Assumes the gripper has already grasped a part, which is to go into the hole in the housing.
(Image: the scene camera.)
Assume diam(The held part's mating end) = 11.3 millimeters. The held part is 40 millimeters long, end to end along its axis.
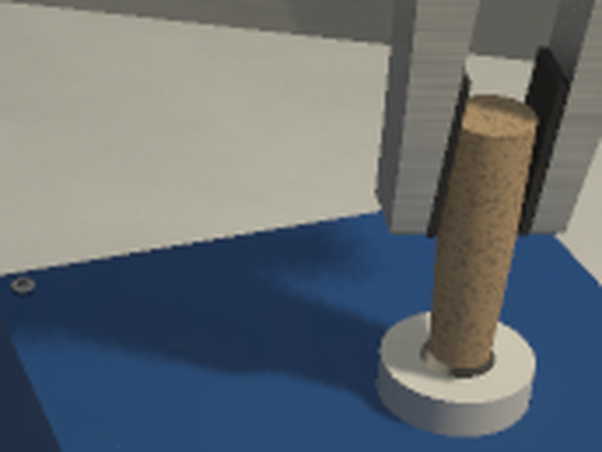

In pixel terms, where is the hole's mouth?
(457, 355)
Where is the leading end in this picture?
(459, 349)
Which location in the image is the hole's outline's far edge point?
(460, 334)
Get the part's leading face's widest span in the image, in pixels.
62 px
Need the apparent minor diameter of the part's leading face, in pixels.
36 px
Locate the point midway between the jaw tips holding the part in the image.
(468, 219)
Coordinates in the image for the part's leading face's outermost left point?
(428, 345)
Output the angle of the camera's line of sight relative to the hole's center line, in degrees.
54.4 degrees
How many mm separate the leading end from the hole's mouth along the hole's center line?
3 mm
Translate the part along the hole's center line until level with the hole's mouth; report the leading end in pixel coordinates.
(457, 366)
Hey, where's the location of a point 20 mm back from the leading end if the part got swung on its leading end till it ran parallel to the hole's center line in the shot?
(475, 238)
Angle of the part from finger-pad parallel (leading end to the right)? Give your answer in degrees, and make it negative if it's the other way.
3.8
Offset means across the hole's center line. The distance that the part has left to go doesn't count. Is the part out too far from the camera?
No
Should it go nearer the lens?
No
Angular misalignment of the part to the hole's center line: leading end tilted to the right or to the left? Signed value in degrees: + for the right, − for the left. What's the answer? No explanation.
0.0
